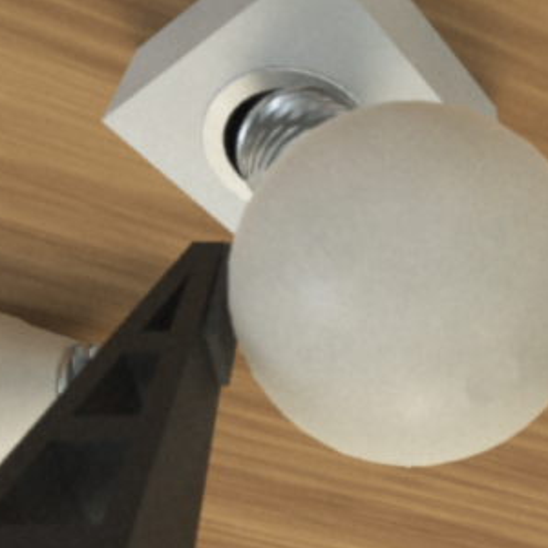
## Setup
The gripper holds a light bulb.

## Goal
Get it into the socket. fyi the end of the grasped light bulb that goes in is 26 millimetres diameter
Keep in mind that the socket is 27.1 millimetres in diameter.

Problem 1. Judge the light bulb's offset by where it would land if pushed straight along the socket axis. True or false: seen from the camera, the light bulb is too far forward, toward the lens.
True

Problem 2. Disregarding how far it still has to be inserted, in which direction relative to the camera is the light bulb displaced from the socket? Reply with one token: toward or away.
toward

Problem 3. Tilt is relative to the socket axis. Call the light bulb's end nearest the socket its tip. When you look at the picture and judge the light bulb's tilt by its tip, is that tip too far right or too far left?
The tip is too far left.

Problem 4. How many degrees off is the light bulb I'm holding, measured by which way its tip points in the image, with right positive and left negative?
-18.0°

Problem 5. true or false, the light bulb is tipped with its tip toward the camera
false

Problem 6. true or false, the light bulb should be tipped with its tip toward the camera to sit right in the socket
true

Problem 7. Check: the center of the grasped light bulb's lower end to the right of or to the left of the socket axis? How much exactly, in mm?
Right, 2.4 mm

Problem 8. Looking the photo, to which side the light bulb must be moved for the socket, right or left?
Left
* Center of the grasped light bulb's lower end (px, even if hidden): (302, 147)
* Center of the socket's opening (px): (289, 146)
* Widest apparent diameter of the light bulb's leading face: 123 px
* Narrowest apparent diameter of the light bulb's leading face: 113 px
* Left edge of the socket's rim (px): (222, 134)
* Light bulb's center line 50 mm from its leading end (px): (396, 262)
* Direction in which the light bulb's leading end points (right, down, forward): [-0.39, -0.43, 0.81]
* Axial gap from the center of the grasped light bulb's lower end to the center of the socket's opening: 8.1 mm
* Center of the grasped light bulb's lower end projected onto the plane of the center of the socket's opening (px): (305, 124)
